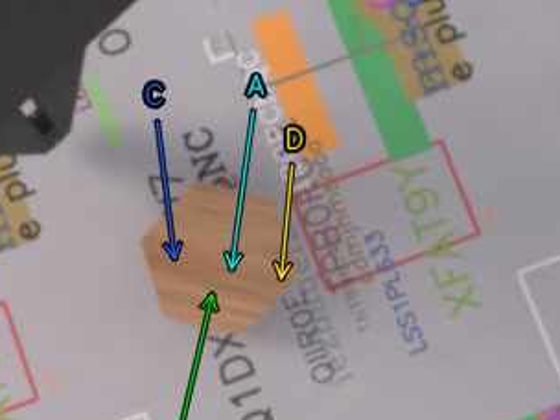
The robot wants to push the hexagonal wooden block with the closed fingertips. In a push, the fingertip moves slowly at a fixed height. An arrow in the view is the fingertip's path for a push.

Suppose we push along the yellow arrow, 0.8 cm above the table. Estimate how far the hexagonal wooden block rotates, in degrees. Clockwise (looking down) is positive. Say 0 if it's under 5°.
40
